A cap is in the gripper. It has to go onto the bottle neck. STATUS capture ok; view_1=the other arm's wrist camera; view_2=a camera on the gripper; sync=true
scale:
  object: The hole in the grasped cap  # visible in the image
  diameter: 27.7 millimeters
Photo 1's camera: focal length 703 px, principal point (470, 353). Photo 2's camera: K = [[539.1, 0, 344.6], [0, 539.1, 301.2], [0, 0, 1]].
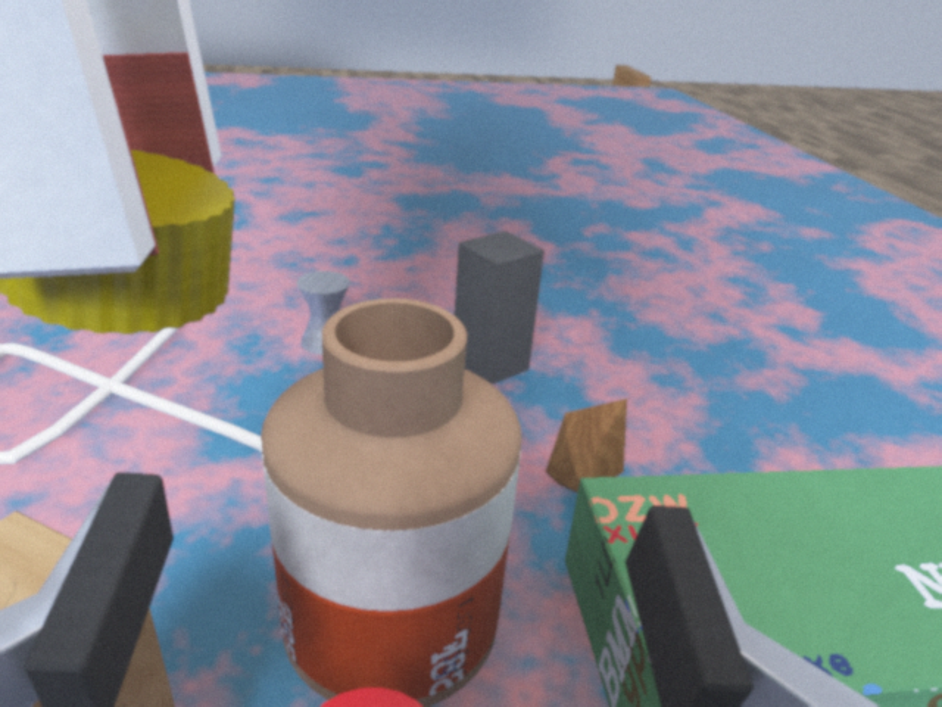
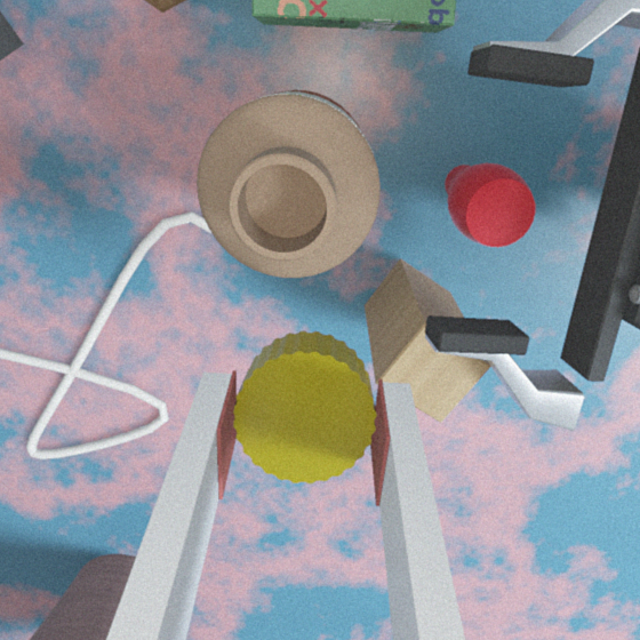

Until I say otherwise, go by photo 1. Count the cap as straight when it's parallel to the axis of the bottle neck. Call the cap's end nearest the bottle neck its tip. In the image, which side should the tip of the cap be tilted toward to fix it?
Right
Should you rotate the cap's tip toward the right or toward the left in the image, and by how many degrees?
Toward the right, 10°
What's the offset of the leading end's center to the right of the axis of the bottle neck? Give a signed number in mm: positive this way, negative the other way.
-44
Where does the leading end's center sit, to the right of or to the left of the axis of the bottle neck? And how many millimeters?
44 mm left
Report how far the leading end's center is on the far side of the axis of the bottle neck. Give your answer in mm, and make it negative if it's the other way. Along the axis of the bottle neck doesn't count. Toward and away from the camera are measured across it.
-1
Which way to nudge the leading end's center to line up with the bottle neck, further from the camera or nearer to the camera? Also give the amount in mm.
1 mm further
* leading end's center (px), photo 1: (120, 282)
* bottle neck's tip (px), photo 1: (395, 330)
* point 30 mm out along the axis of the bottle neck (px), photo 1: (396, 170)
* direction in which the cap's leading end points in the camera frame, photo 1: [-0.23, 0.85, 0.48]
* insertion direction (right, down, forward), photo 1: [-0.07, 0.85, 0.52]
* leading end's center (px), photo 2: (308, 391)
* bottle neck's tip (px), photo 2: (282, 209)
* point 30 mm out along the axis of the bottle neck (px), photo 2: (269, 244)
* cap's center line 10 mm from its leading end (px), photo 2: (306, 407)
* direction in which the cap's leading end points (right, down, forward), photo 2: [-0.02, -0.22, 0.97]
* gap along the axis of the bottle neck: 13 mm
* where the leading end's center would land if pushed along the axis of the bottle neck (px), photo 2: (309, 366)
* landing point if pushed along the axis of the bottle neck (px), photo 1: (135, 353)
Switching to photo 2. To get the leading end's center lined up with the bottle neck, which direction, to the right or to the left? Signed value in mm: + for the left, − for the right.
14
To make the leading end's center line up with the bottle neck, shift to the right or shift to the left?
left
